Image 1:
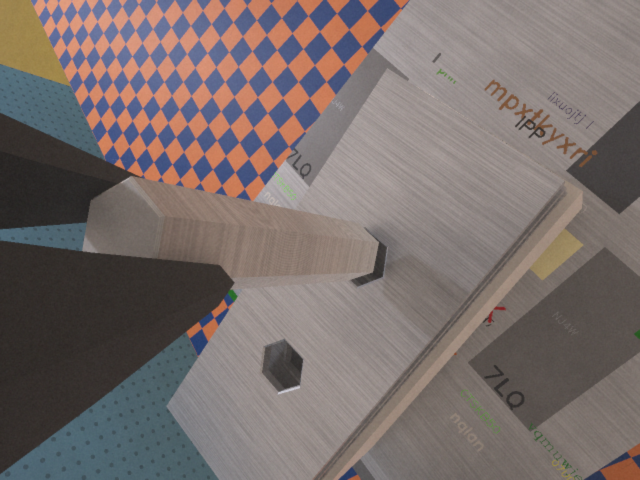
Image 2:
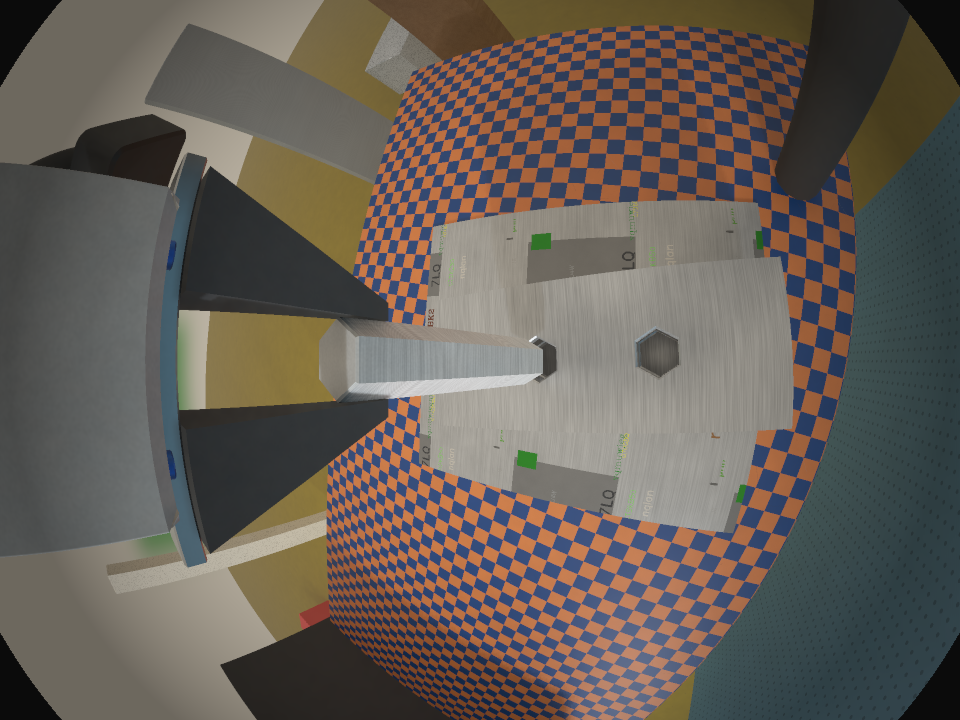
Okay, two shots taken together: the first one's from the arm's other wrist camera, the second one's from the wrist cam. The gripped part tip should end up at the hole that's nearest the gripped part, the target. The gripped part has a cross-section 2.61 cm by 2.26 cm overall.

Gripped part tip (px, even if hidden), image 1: x=352, y=252
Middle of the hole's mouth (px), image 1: x=360, y=258
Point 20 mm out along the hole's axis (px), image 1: x=341, y=258
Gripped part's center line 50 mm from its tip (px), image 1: x=294, y=248
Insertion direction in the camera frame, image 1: [0.49, 0.02, 0.87]
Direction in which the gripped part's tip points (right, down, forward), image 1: [0.46, 0.05, 0.88]
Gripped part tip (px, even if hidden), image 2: x=525, y=361
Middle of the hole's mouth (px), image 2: x=537, y=359
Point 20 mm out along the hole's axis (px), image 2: x=523, y=359
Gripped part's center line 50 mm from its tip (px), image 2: x=474, y=360
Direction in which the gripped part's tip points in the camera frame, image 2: [0.57, 0.01, 0.82]
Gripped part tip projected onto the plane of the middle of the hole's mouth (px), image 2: x=532, y=361
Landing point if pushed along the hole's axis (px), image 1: x=362, y=251
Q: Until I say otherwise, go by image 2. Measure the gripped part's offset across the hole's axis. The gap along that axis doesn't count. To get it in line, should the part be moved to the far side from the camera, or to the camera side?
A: To the camera side, 2.9 mm.
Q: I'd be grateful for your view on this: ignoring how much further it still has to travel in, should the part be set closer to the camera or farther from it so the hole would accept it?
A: closer
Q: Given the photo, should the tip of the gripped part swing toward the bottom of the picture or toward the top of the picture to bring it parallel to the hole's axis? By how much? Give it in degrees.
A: 0 degrees
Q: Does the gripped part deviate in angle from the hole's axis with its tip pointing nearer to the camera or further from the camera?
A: Nearer
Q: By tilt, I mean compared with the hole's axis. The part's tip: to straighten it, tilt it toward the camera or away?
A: Away, by 2°.
